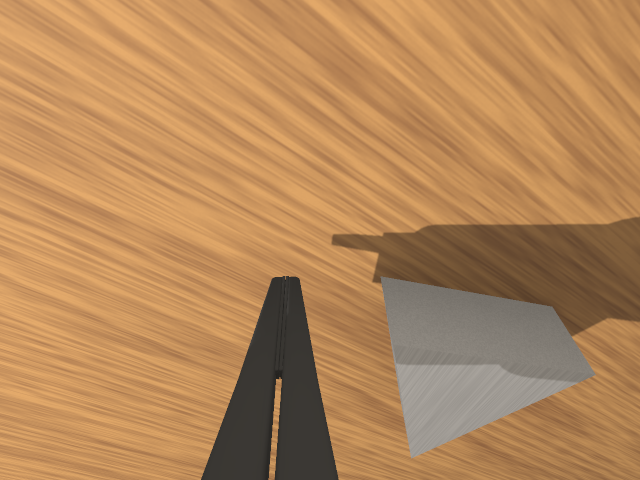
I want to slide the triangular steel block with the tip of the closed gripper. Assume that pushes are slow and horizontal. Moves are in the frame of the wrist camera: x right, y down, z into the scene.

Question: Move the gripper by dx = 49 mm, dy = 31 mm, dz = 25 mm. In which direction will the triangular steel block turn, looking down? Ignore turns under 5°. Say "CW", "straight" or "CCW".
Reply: CW

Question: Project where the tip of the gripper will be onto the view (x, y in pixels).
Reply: (418, 355)
